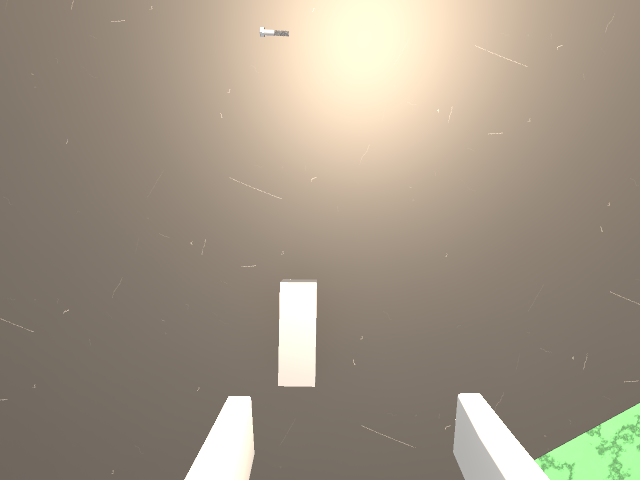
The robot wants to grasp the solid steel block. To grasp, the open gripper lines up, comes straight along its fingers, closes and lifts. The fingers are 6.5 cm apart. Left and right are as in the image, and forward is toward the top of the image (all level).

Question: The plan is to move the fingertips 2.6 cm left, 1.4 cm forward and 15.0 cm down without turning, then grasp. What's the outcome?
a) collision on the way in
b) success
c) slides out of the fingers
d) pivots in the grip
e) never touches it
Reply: b

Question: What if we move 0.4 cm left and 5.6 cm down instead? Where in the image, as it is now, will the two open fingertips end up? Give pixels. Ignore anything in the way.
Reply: (265, 371) and (406, 369)

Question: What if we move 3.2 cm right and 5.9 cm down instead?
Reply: (342, 370) and (481, 368)

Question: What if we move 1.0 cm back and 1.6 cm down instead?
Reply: (260, 436) and (440, 434)

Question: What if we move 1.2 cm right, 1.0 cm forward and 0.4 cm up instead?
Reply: (288, 399) and (496, 397)
